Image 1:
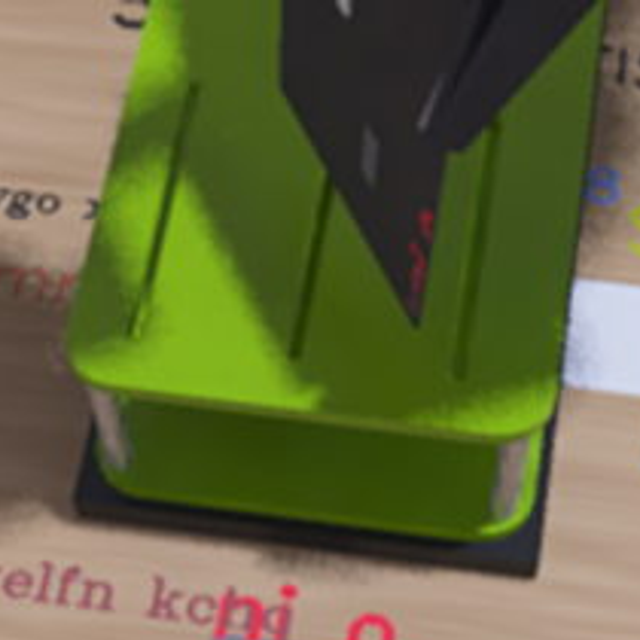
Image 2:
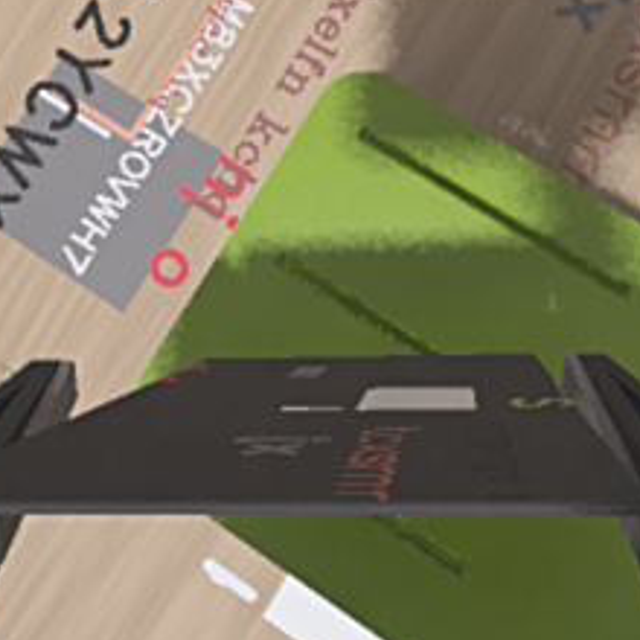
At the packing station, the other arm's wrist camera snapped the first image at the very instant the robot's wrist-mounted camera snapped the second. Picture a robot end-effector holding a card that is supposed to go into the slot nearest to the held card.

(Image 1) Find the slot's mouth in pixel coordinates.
(319, 223)
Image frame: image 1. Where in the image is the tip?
(346, 204)
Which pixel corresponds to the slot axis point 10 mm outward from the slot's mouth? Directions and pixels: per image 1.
(318, 183)
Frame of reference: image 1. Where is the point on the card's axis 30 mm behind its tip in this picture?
(358, 66)
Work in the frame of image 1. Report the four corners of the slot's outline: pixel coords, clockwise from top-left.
(337, 100), (348, 101), (300, 354), (288, 353)
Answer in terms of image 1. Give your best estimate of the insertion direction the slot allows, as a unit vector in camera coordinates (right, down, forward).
[0.01, 0.36, 0.93]
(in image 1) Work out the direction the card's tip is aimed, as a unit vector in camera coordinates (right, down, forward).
[-0.05, 0.37, 0.93]
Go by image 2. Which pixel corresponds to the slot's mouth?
(409, 342)
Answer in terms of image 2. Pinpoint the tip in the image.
(366, 358)
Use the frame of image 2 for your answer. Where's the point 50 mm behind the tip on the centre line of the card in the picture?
(323, 414)
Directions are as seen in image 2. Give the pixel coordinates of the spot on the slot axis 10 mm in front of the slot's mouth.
(407, 344)
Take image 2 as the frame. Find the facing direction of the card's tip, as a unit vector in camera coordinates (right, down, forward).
[0.10, 0.10, 0.99]
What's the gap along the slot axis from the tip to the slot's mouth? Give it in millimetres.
11 mm
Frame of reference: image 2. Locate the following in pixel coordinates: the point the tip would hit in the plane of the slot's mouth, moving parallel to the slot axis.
(372, 354)
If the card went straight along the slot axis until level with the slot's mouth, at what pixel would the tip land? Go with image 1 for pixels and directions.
(346, 247)
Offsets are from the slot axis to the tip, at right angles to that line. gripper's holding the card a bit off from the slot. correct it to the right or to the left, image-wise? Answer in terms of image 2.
to the right
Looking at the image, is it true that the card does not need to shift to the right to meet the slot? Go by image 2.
No
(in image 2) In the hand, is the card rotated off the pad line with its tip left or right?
right
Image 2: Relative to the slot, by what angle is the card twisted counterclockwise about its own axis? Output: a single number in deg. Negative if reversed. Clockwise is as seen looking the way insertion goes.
33
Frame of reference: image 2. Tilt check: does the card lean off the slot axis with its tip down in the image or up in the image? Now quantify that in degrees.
up, 4°
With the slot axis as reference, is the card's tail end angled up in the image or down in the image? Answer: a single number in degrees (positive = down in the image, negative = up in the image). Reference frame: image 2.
4
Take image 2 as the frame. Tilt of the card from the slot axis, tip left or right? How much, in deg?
right, 1°
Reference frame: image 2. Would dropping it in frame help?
No
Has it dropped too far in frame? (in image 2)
Yes
